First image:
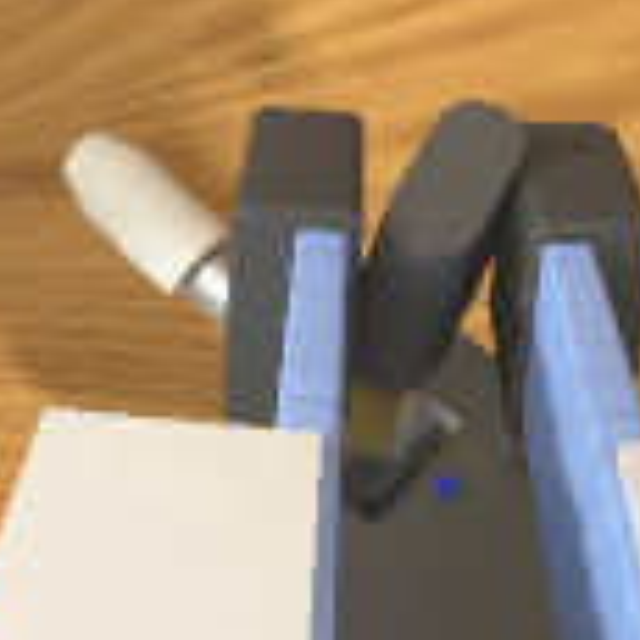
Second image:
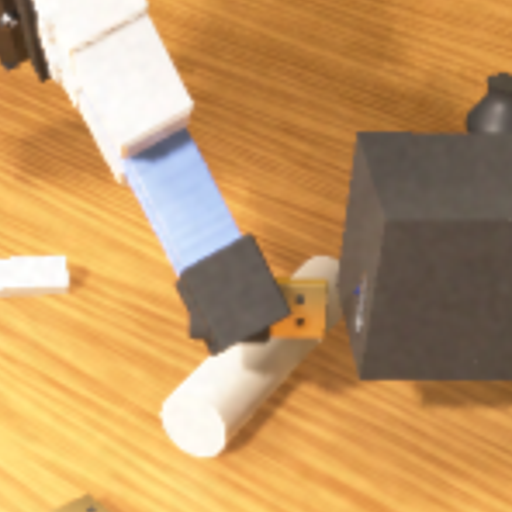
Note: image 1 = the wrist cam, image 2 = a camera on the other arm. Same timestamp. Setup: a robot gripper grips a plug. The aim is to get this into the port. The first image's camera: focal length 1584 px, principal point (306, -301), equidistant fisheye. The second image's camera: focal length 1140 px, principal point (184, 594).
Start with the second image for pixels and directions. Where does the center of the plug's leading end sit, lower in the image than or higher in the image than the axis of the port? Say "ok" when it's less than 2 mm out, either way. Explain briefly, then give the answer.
Leading end at (325, 308), port at (361, 303)
Gap along the axis ≈ 8.1 mm
Pushed straight in, it lands at (362, 308)
Its miss has a component of 4.3 px toward the bottom of the picture
Scale that way ≈ 4.75 px/mm
Offset = 4.3 / 4.75 = 0.9 mm
So: ok

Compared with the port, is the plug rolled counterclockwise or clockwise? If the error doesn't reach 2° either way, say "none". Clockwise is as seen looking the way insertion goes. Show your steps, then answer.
Across its leading end, its midline runs from (324, 335) to (327, 280)
Matched to the port, that would run from (323, 332) to (328, 283)
So it's rolled about 14° counterclockwise
So: Counterclockwise

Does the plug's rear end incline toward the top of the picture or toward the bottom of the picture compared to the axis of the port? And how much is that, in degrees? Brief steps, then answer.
Leading end at (325, 308)
20 mm back along its center line: (233, 307)
If it were straight, that would be at (233, 308)
The difference has a component of 1.3 px toward the top of the picture
At about 4.77 px/mm, that's 1.3 / 4.77 = 0.3 mm
Its rear end leans asin(0.3 / 20) = 1° that way, so its leading end points toward the bottom of the picture
So: Up, 1°

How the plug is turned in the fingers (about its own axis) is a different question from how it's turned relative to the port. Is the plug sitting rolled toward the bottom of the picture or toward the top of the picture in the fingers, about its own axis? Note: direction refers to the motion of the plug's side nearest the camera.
Down

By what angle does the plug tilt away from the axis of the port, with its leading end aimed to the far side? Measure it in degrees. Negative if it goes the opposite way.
-4

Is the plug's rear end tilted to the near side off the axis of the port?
No

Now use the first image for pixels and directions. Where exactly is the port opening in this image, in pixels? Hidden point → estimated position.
(397, 452)

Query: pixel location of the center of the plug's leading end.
(387, 393)

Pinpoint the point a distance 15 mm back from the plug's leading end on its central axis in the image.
(420, 293)

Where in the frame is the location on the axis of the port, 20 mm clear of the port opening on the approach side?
(421, 324)

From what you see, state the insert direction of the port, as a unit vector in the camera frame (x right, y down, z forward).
[-0.05, 0.83, 0.55]

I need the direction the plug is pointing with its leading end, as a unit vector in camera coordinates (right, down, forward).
[-0.12, 0.81, 0.57]

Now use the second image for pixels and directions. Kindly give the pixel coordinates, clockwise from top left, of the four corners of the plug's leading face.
(327, 277), (328, 284), (324, 338), (323, 331)

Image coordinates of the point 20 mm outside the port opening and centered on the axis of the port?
(270, 304)

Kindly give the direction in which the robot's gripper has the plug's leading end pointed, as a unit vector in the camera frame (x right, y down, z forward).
[1.00, 0.02, -0.03]

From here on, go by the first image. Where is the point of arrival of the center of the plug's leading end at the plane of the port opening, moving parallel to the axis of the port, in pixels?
(379, 441)
